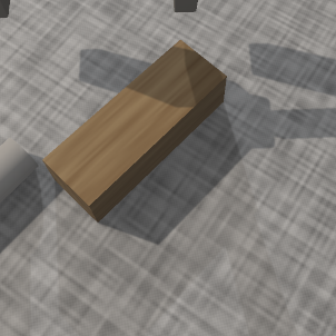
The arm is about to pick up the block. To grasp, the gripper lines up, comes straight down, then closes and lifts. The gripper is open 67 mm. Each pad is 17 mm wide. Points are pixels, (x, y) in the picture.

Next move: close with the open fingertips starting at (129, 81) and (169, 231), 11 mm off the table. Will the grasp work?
Yes
